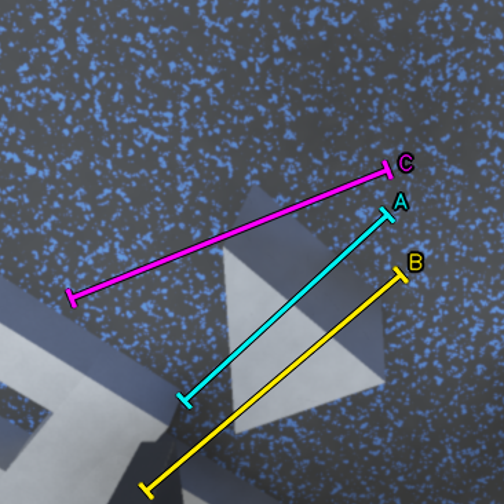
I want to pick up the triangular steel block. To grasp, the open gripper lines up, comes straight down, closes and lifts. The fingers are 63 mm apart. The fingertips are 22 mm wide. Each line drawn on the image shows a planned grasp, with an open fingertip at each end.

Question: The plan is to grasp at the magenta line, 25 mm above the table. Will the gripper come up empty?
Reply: No
